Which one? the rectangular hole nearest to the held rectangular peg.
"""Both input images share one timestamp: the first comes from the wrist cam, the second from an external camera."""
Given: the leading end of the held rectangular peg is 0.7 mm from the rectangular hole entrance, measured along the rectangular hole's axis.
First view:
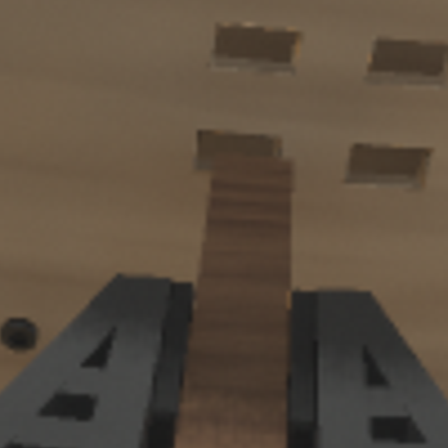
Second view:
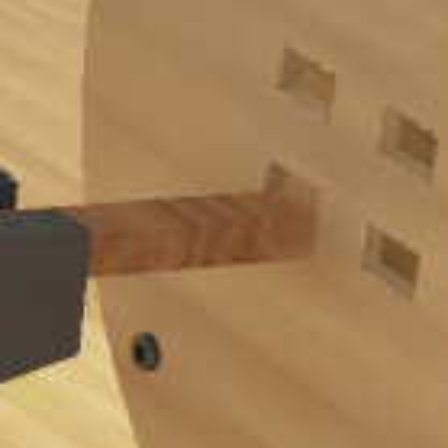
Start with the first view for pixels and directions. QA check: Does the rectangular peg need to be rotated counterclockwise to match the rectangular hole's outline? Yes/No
No
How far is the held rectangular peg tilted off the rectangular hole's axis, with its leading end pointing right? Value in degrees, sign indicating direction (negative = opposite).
5.3
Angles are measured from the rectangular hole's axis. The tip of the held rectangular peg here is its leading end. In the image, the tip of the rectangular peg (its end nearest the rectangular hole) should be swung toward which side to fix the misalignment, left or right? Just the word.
left
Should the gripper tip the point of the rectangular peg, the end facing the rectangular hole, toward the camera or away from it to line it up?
Toward the camera
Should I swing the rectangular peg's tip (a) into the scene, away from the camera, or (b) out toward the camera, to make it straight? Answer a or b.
b
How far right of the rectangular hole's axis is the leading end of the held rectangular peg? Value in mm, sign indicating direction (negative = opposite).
1.3
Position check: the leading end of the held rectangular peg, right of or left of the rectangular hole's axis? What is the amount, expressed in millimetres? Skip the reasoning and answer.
1.3 mm right
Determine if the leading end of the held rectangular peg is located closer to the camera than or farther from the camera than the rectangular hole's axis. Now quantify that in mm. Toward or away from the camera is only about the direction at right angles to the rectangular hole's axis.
2.3 mm farther
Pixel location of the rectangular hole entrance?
[237, 154]
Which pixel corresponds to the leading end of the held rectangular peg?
[252, 175]
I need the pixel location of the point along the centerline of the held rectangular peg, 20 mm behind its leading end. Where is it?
[244, 276]
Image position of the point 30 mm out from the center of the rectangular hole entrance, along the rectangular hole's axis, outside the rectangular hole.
[256, 331]
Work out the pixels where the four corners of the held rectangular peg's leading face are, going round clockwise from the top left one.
[214, 153], [293, 158], [289, 196], [212, 191]
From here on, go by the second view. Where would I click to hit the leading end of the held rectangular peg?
[293, 223]
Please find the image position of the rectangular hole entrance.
[290, 198]
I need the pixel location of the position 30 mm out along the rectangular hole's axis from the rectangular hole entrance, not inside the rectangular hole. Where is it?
[40, 246]
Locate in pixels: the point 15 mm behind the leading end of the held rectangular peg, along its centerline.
[163, 234]
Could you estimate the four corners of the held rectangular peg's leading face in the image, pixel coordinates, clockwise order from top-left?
[275, 189], [317, 215], [312, 258], [270, 232]
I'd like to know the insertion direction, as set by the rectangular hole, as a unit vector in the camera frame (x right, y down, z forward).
[0.83, -0.17, 0.54]
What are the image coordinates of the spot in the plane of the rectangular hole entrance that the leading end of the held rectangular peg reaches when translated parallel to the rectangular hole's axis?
[299, 222]
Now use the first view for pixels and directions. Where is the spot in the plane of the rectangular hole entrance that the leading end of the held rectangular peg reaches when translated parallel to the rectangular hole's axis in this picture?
[251, 171]
